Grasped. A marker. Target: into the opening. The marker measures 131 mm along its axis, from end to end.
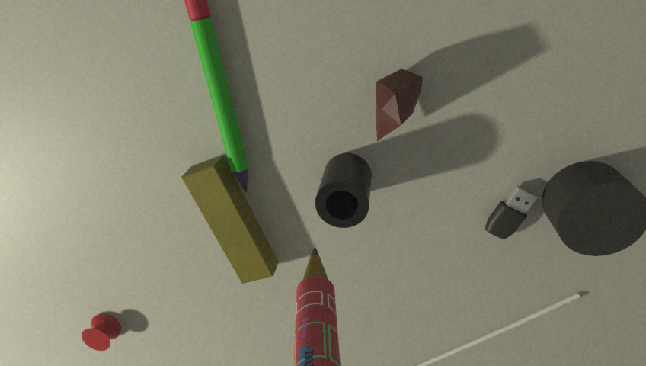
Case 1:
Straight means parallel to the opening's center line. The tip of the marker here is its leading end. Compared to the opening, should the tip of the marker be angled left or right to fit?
Right.

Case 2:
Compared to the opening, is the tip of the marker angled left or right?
Left.

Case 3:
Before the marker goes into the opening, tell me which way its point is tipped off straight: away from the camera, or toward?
Away

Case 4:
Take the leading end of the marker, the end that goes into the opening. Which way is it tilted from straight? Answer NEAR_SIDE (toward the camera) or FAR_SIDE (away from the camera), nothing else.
FAR_SIDE

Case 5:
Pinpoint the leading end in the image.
(314, 249)

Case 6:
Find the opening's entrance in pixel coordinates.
(341, 205)

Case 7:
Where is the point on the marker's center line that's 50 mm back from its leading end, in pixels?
(316, 336)

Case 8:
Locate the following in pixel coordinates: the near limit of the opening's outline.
(345, 191)

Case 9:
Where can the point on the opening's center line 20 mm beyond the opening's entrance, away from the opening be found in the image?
(337, 226)

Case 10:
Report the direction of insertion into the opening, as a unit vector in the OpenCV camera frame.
[0.13, -0.44, 0.89]

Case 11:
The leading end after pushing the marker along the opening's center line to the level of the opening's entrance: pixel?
(327, 202)

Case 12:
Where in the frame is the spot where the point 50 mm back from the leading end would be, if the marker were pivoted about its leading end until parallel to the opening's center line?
(291, 337)
